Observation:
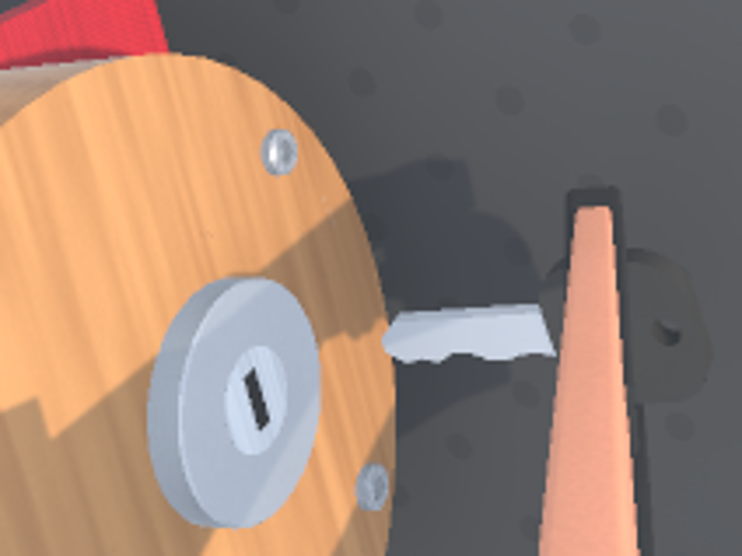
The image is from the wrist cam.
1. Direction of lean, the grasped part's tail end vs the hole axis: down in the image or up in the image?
up
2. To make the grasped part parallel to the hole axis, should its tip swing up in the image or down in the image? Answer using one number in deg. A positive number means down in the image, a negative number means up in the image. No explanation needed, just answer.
-3
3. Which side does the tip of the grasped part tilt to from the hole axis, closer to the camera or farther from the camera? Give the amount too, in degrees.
2° farther
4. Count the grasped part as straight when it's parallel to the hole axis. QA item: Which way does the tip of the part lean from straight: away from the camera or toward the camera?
The tip leans 2° away from the camera.
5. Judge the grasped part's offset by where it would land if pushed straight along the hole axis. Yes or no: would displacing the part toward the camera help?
Yes
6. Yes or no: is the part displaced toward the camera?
No
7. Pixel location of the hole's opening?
x=256, y=399
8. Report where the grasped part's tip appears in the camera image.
x=386, y=341
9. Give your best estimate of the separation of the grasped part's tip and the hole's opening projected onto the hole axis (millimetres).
6.4
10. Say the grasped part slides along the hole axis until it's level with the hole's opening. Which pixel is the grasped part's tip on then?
x=349, y=341
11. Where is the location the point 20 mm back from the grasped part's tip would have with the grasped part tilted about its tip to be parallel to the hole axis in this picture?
x=511, y=342
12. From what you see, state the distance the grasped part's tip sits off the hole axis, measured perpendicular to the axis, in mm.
22.9
